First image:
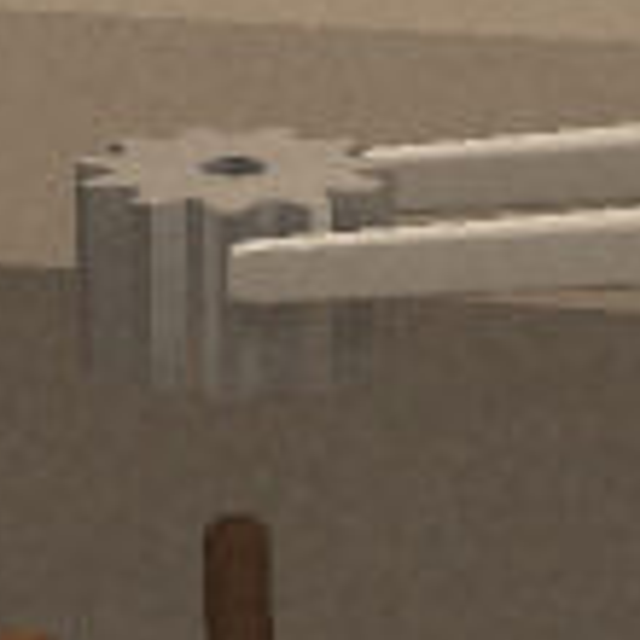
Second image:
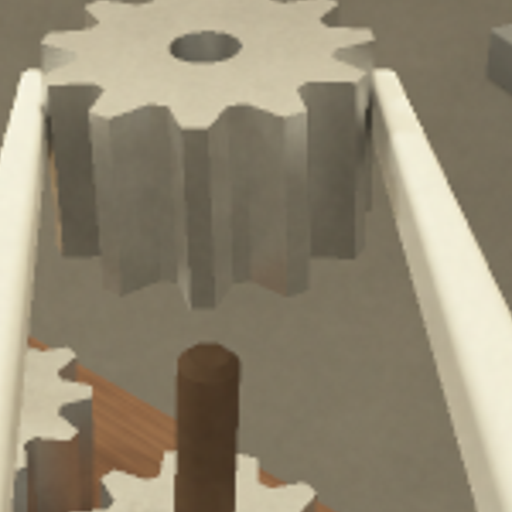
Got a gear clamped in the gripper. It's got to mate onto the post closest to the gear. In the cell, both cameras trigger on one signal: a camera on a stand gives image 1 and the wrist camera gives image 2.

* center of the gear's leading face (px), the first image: (234, 351)
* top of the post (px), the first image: (236, 519)
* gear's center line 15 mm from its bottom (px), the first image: (234, 215)
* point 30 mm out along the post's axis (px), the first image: (231, 245)
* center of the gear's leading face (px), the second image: (212, 216)
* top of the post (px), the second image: (208, 354)
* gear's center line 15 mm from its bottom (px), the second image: (207, 93)
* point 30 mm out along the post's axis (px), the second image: (215, 121)
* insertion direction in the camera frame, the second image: [0.00, 0.89, 0.45]
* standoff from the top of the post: 18.5 mm
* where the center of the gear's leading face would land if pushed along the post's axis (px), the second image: (208, 355)
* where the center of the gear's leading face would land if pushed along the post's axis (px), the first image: (237, 520)

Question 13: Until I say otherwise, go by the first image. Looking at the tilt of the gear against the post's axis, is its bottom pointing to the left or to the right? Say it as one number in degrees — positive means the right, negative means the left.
-1

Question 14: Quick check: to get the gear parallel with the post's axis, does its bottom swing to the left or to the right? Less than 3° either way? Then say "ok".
ok

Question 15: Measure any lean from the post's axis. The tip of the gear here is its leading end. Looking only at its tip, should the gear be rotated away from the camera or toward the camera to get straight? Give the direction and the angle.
Toward the camera, 3°

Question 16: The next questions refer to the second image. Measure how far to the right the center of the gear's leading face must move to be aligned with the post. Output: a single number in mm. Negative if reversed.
+0.1
